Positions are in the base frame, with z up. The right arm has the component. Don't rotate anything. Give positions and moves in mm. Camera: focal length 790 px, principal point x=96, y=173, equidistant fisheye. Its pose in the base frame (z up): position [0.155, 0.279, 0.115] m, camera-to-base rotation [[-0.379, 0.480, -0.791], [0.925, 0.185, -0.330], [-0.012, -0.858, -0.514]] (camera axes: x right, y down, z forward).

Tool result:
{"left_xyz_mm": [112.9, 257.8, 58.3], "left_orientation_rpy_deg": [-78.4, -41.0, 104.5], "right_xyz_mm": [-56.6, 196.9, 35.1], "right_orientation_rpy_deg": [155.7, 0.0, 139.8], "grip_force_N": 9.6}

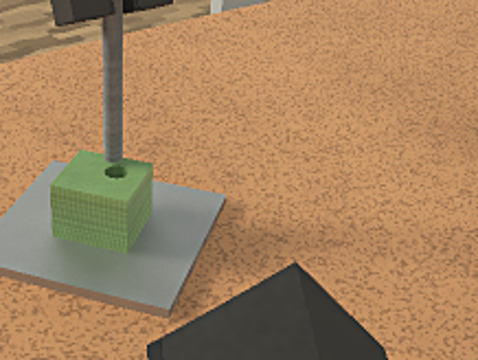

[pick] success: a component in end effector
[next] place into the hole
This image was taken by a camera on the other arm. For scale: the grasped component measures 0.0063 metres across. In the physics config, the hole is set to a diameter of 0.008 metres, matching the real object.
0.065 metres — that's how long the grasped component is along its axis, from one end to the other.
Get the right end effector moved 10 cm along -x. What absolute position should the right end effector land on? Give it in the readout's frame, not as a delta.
[-156.6, 196.9, 35.1]
